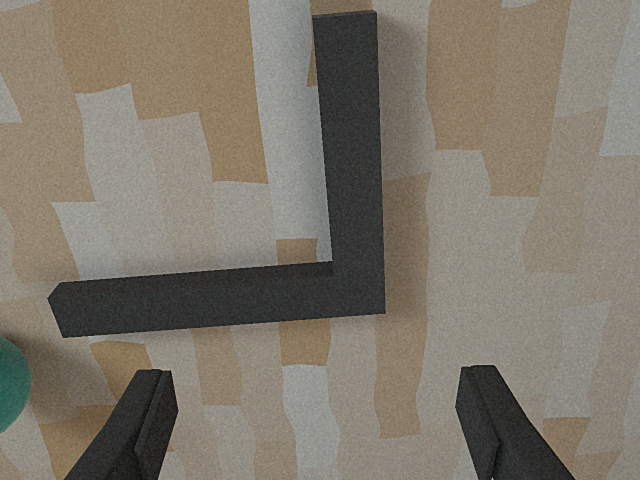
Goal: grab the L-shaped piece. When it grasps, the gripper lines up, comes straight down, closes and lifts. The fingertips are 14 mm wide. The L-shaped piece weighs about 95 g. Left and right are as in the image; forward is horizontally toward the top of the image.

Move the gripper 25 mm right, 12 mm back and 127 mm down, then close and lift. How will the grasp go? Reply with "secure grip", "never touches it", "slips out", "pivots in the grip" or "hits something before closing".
secure grip
